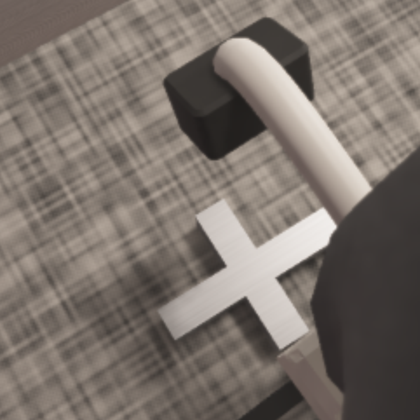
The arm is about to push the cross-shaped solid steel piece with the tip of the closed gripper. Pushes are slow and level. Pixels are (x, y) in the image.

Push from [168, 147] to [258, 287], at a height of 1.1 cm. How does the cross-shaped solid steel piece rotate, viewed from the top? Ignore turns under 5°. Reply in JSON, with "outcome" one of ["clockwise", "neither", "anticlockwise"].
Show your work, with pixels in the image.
In the image, it goes mostly down.
The center of mass is at [250, 275].
The push's line passes through the center of mass.
Pushing down, through the center of mass, slides it with almost no turn.
Answer: {"outcome": "neither"}
